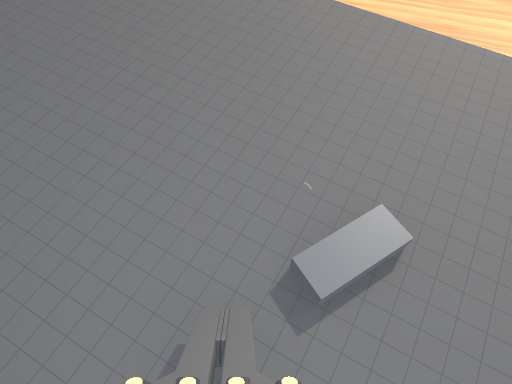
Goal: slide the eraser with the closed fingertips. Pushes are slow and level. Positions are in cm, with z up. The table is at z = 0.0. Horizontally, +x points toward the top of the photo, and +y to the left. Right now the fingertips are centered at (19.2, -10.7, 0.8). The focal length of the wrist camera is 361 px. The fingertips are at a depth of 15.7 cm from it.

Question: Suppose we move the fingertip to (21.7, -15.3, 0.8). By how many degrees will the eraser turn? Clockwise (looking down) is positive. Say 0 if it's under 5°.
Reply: 0

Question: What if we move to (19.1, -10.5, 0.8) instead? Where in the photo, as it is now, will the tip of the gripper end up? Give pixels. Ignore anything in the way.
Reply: (220, 322)
